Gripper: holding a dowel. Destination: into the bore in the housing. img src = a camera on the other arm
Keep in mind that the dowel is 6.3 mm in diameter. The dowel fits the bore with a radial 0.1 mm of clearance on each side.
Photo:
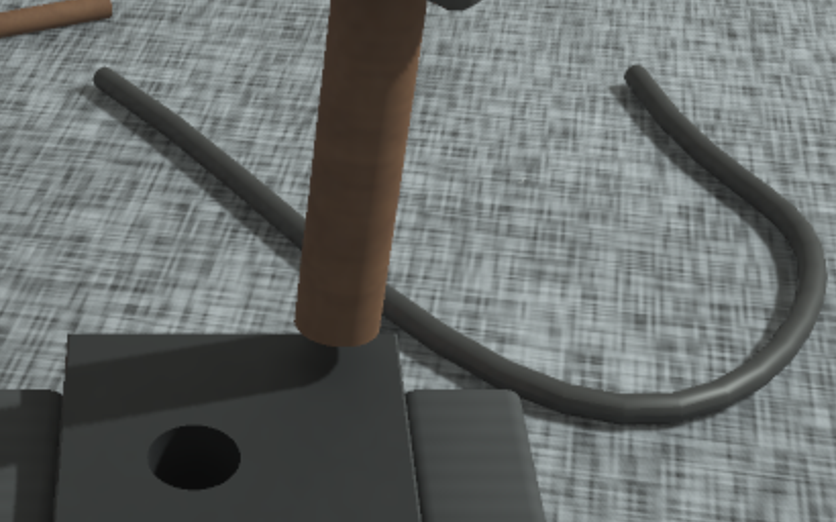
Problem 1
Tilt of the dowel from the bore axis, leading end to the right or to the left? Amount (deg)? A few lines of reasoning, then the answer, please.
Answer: Leading end at (336, 324)
20 mm back along its center line: (369, 70)
If it were straight, that would be at (353, 91)
The difference has a component of 16.8 px to the right
At about 15.03 px/mm, that's 16.8 / 15.03 = 1.1 mm
Its tail end leans asin(1.1 / 20) = 3° that way, so its leading end points to the left
=> 3 degrees left
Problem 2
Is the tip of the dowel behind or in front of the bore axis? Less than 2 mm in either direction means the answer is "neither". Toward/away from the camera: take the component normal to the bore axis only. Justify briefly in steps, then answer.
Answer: Leading end at (336, 324), bore at (193, 457)
Gap along the axis ≈ 2.4 mm
Pushed straight in, it lands at (334, 349)
Its miss has a component of 113.2 px away from the viewer
Scale that way ≈ 9.3 px/mm
Offset = 113.2 / 9.3 = 12.2 mm
=> behind
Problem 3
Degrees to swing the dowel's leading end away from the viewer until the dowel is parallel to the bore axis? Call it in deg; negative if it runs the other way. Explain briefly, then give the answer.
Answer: Leading end at (336, 324)
20 mm back along its center line: (369, 70)
If it were straight, that would be at (353, 91)
The difference has a component of 24.1 px away from the viewer
At about 8.12 px/mm, that's 24.1 / 8.12 = 3.0 mm
Its tail end leans asin(3.0 / 20) = 9° that way, so its leading end points toward the viewer
=> 9
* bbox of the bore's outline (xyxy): [147, 425, 240, 489]
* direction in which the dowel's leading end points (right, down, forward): [-0.06, 0.82, 0.57]
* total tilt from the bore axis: 9 degrees
